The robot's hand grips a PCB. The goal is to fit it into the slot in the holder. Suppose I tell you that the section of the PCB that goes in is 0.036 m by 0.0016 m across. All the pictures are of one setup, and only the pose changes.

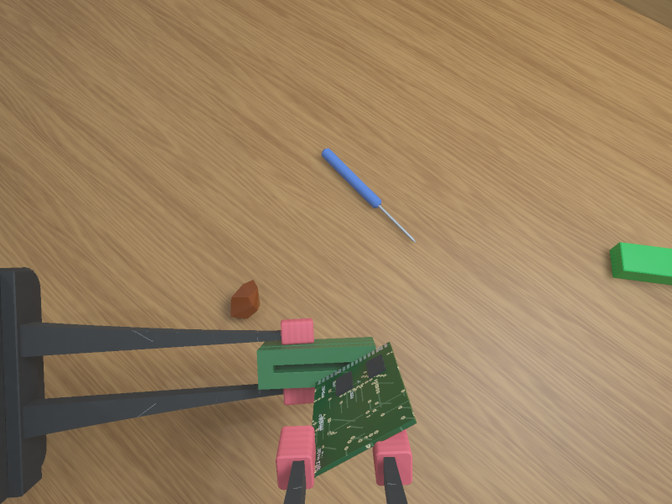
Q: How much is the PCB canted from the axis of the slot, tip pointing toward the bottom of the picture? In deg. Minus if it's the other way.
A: -10

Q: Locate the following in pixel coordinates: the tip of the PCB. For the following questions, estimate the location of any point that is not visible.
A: (353, 363)

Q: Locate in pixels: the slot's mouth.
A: (317, 367)

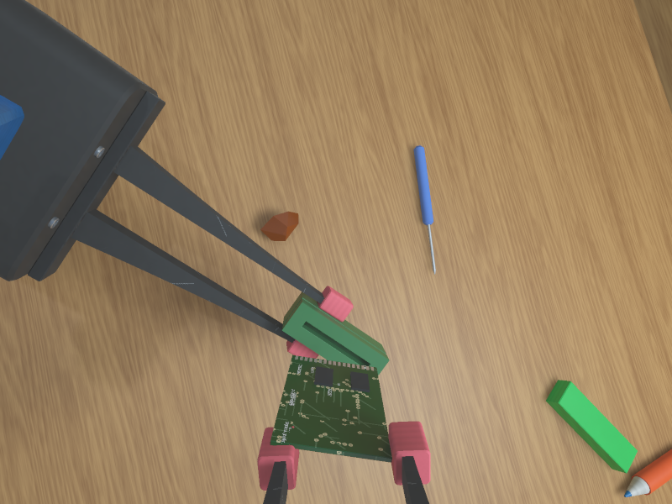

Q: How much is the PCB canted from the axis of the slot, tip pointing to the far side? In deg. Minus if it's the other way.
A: -1

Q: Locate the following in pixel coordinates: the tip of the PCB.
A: (334, 362)

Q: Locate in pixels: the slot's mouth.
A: (336, 345)

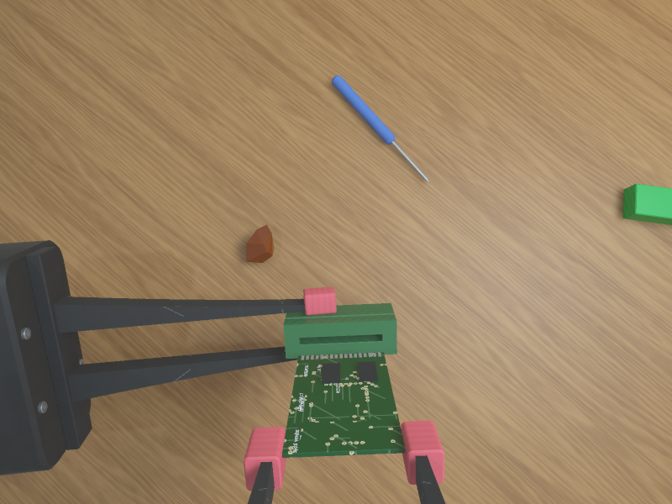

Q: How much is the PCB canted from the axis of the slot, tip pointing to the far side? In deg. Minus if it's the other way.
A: 0

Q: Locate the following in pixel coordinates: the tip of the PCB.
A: (341, 355)

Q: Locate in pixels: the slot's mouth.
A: (340, 339)

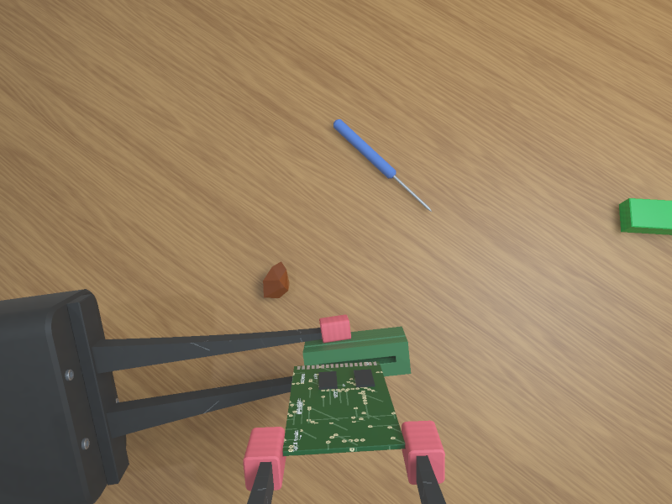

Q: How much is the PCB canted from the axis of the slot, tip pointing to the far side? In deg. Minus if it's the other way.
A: 1

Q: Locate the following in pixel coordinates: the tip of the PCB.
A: (336, 365)

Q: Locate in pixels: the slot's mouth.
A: (357, 363)

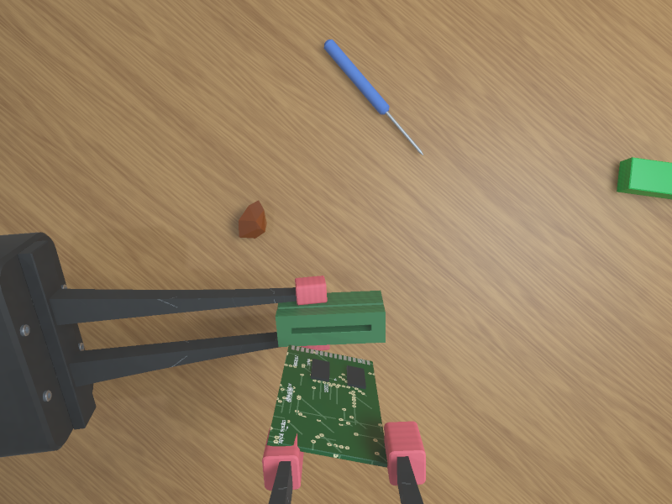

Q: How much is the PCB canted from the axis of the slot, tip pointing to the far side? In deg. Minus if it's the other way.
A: 7

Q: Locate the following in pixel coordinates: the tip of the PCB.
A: (330, 354)

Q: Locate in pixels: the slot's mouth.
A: (331, 329)

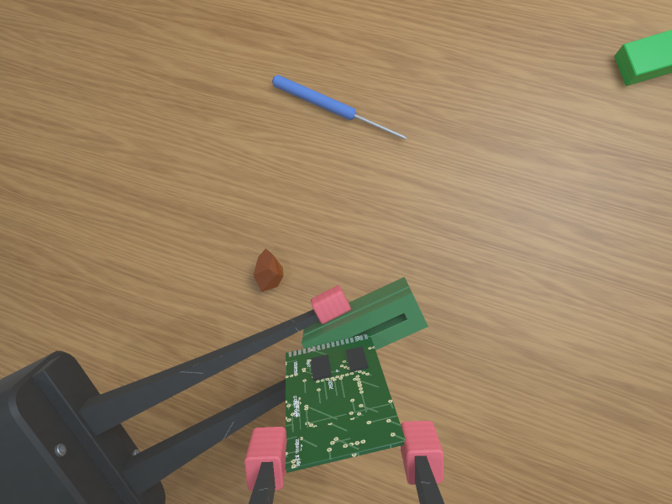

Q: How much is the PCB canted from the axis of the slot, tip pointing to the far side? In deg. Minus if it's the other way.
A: -6

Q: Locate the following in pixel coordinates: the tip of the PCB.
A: (328, 344)

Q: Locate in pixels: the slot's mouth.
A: (364, 335)

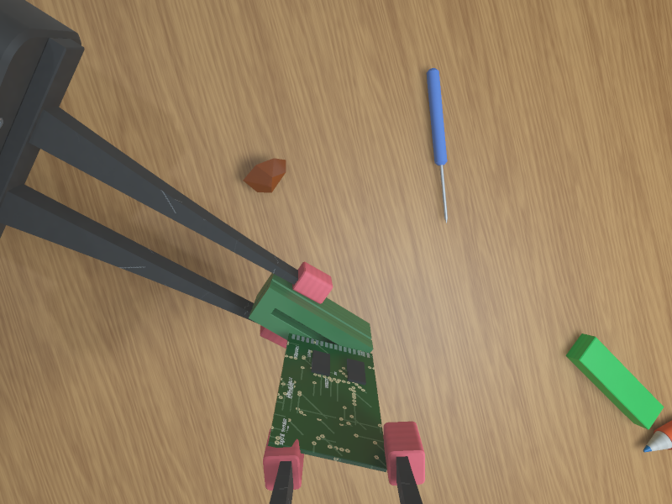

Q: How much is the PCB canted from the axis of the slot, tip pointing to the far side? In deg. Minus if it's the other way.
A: 0

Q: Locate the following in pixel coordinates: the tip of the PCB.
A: (330, 344)

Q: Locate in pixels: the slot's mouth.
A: (311, 333)

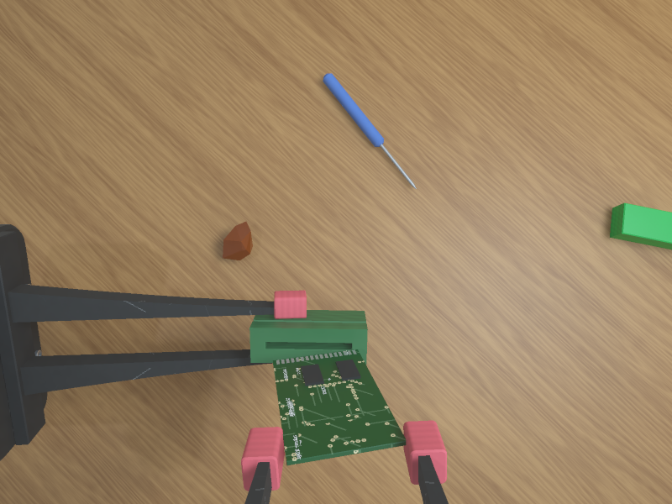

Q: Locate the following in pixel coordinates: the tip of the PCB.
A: (315, 356)

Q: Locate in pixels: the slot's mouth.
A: (308, 346)
